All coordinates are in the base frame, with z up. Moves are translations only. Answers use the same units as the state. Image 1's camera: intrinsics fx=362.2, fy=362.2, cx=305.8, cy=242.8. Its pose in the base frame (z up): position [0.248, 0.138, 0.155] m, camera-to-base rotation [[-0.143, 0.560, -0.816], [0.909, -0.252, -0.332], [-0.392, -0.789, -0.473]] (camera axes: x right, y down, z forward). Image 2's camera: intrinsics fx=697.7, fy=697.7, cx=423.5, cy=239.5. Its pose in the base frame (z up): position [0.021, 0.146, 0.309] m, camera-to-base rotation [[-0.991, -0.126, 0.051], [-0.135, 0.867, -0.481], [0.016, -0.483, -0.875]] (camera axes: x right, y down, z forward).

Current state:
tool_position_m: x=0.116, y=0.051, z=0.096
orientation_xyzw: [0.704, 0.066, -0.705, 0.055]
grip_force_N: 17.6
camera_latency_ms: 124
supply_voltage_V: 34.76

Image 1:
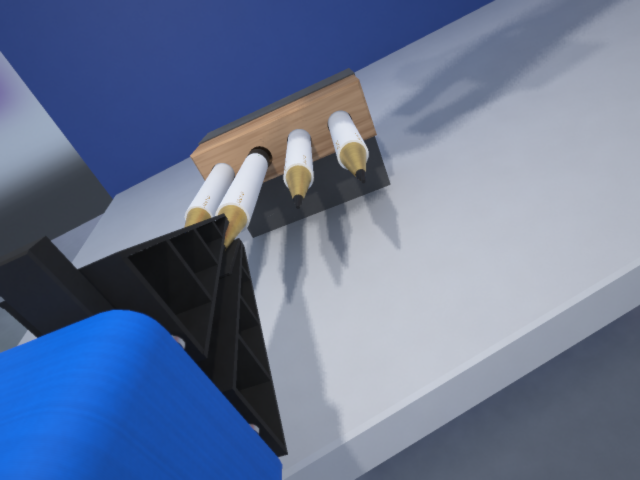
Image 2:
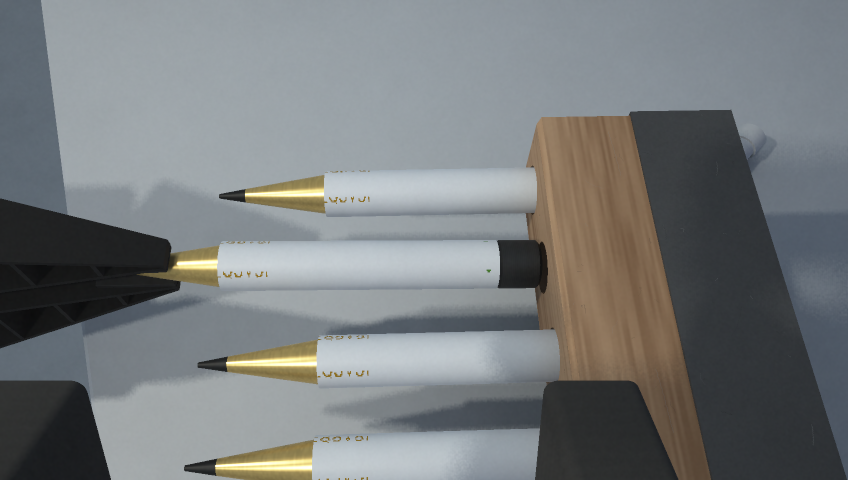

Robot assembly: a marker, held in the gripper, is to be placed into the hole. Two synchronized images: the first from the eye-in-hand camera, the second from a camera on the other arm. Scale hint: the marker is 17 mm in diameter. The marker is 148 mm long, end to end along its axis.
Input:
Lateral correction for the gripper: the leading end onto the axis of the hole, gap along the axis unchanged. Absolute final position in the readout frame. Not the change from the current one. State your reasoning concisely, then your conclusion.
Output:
Now at x=0.116, y=0.051, z=0.096
Move by x=0.000, y=0.001, z=0.000
x: 0.116 + 0.000 = 0.116
y: 0.051 + 0.001 = 0.052
z: 0.096 + 0.000 = 0.096
Answer: x=0.116, y=0.052, z=0.096
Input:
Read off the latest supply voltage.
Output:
34.76 V
